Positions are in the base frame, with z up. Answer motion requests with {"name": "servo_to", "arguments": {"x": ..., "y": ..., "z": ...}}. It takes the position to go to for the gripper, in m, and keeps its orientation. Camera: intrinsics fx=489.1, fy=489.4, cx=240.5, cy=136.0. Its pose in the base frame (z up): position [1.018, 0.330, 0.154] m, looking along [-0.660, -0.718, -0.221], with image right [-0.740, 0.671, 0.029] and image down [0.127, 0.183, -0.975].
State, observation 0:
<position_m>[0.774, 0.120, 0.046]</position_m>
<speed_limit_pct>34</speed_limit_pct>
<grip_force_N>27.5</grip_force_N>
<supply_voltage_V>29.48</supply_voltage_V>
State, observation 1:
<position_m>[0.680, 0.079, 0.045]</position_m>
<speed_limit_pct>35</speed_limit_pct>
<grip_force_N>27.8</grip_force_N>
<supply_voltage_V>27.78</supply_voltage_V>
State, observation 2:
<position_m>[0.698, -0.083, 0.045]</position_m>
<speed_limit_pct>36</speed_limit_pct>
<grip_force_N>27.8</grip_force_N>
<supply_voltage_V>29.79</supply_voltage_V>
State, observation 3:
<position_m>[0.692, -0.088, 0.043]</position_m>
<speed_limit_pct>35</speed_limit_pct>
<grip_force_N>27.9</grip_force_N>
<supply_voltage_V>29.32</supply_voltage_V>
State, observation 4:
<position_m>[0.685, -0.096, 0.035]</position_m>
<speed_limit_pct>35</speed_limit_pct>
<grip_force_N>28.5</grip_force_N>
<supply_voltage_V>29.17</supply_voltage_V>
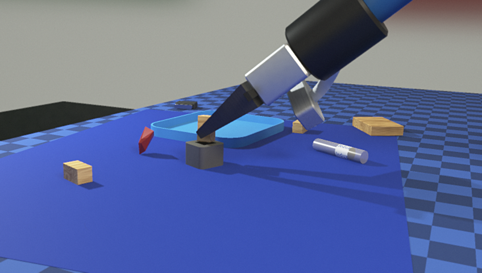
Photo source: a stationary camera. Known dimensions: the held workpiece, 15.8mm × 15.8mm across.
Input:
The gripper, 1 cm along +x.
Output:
{"name": "servo_to", "arguments": {"x": 0.695, "y": -0.096, "z": 0.035}}
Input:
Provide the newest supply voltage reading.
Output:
29.17 V
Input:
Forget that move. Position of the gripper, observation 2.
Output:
[0.698, -0.083, 0.045]
